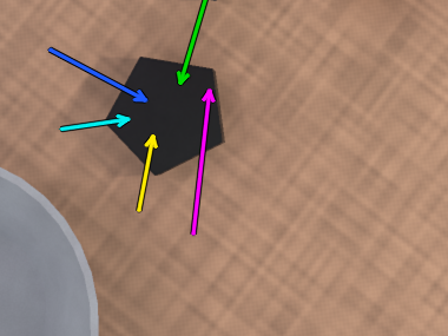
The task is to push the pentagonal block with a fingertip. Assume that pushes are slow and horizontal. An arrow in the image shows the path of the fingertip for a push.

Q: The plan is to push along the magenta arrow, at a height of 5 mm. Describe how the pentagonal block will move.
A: It slides, and turns counterclockwise by about 45° (seen from above).
